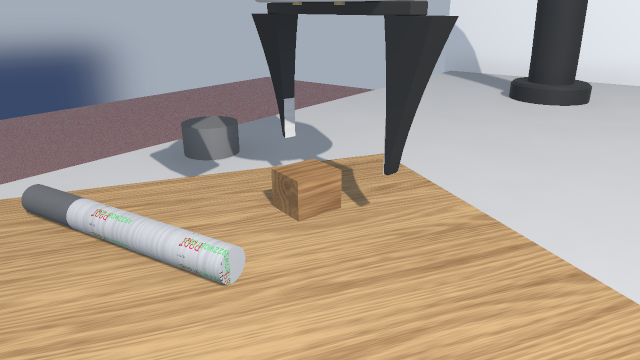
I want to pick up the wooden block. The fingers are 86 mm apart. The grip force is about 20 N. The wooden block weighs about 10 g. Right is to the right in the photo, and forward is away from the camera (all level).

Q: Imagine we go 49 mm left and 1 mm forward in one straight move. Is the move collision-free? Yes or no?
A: Yes
